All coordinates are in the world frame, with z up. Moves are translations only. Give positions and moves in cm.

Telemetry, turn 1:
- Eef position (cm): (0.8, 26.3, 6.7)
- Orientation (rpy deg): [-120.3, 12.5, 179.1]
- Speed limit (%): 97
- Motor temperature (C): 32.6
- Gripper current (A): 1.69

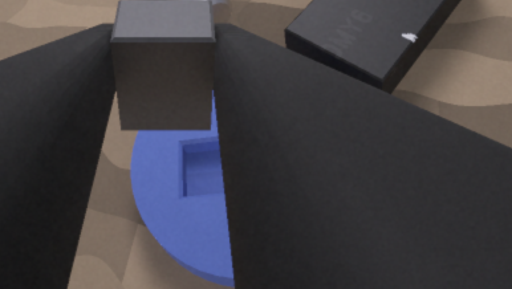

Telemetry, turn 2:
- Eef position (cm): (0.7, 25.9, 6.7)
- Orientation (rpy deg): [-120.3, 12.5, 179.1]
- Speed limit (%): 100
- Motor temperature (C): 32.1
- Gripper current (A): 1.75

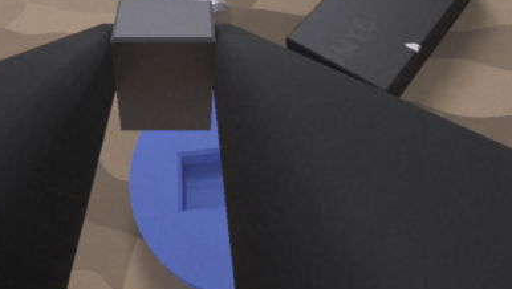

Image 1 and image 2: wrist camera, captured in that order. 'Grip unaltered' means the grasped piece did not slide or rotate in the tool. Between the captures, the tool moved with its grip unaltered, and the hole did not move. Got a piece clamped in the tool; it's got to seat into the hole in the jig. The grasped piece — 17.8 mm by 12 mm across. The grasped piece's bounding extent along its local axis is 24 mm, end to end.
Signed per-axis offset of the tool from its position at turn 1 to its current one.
(-0.1, -0.4, 0.0)
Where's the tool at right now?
(0.7, 25.9, 6.7)
